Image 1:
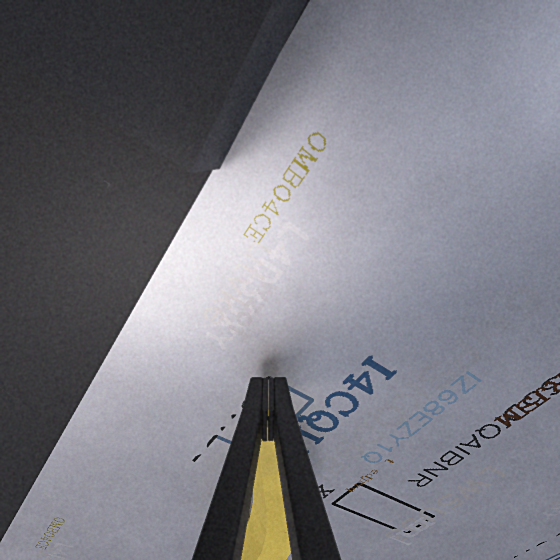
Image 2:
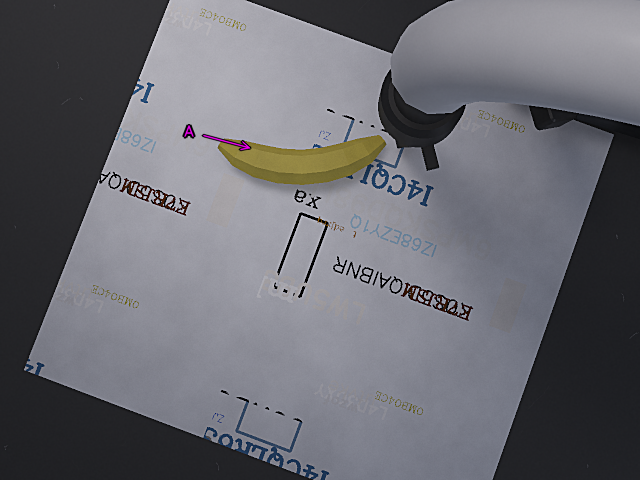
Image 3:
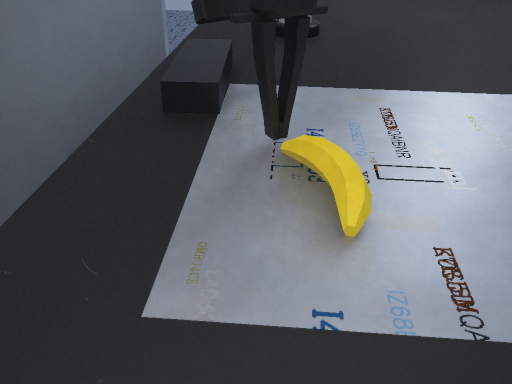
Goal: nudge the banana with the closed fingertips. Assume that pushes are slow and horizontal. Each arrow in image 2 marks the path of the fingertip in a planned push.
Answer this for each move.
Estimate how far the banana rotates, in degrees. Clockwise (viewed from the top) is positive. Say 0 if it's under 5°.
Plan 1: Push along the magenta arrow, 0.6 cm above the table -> 0
